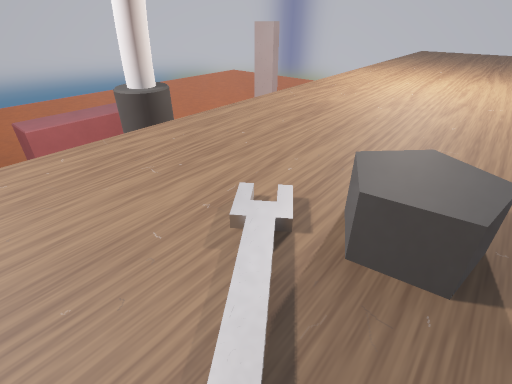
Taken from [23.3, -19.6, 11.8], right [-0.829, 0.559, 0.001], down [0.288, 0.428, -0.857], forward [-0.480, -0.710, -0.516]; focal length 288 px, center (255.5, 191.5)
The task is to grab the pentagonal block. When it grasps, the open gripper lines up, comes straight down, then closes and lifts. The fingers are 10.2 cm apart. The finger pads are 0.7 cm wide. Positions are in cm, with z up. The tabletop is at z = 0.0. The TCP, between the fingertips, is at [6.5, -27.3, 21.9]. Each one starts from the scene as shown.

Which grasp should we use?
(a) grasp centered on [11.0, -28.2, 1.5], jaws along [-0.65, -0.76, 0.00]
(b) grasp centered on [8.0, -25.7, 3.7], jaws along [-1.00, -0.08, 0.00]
(b)

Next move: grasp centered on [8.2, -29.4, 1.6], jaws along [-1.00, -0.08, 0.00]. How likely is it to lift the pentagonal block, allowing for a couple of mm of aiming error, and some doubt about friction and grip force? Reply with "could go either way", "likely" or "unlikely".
unlikely

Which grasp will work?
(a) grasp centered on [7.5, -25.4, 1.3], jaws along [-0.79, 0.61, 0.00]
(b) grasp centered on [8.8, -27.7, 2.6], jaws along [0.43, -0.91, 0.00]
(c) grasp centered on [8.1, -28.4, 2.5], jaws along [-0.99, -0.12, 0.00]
(a)

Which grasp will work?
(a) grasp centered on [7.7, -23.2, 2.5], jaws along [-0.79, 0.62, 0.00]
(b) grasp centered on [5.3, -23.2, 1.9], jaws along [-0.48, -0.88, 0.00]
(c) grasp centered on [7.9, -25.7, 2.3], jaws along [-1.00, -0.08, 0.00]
(c)

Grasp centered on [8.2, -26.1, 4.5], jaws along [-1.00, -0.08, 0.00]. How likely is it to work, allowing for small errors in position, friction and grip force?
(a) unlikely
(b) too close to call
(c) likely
b
